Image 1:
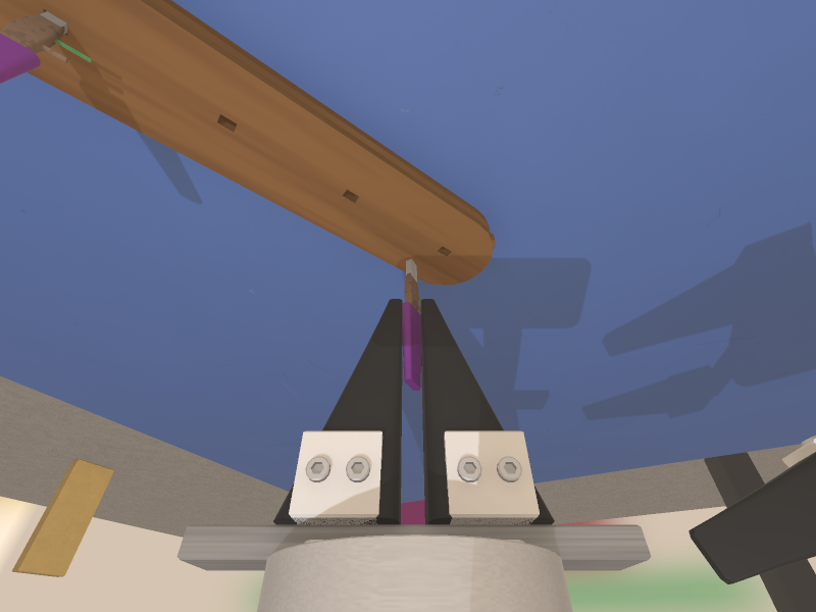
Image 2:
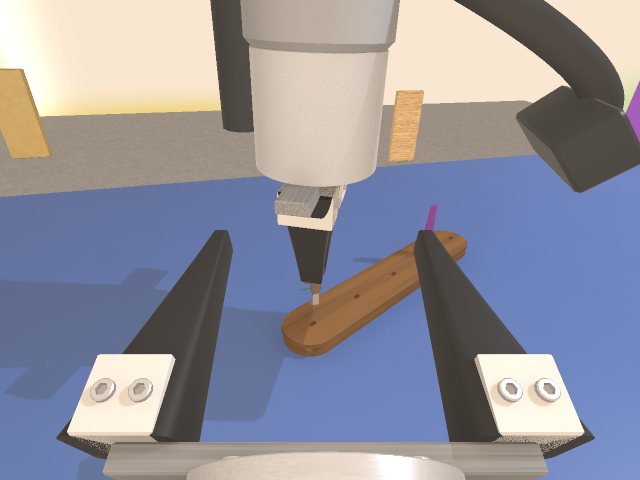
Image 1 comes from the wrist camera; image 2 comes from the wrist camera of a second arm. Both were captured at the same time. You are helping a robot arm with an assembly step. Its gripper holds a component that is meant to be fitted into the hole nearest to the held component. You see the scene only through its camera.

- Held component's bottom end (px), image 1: (411, 263)
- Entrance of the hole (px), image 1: (444, 251)
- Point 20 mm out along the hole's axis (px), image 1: (448, 293)
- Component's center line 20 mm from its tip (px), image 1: (411, 307)
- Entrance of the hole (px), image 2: (312, 323)
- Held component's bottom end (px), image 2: (315, 303)
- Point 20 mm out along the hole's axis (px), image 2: (313, 296)
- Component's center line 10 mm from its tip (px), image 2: (315, 290)
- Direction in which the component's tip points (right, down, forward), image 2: [-0.03, 0.86, 0.51]
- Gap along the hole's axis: 5.0 mm
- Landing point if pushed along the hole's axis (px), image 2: (315, 309)
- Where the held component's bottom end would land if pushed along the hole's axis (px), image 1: (411, 253)
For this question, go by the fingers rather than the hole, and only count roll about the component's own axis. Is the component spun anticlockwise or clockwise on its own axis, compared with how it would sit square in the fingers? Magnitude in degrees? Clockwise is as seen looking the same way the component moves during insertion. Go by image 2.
Unclear from this view: probably between 24 degrees anticlockwise and 54 degrees anticlockwise. A closer look or another angle would help.
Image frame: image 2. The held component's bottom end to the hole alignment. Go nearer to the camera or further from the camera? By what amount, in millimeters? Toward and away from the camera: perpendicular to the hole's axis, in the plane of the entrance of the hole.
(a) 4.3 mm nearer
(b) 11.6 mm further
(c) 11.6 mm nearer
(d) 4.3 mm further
c
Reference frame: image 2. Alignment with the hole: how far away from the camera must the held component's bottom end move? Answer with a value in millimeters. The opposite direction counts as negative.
-11.6
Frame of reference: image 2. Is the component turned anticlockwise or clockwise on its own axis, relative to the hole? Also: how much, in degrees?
Hard to tell from this view: somewhere between 40 degrees clockwise and 11 degrees clockwise. I'd look again from closer, or from another side.
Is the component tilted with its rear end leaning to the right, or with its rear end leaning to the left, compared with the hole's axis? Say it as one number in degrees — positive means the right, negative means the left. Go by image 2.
0
